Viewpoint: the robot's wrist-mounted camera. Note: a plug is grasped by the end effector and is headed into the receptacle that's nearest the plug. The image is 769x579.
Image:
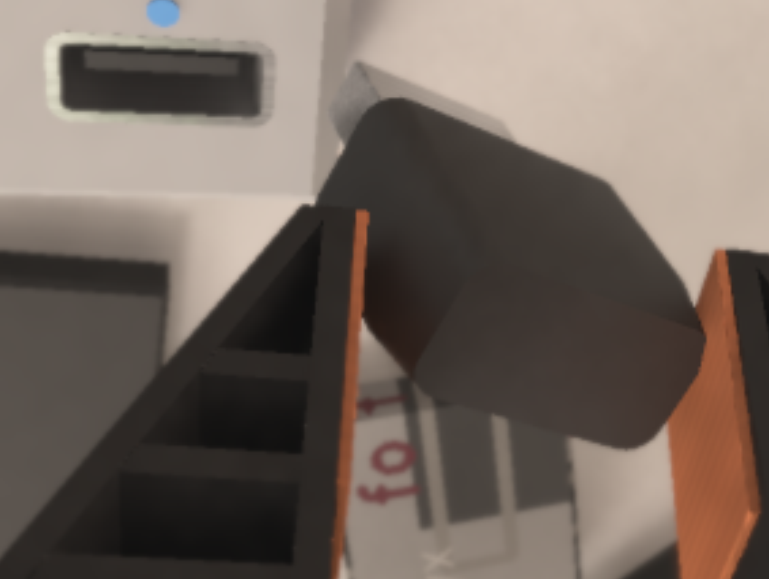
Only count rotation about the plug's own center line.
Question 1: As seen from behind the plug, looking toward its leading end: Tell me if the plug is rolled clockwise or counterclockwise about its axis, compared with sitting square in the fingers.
clockwise
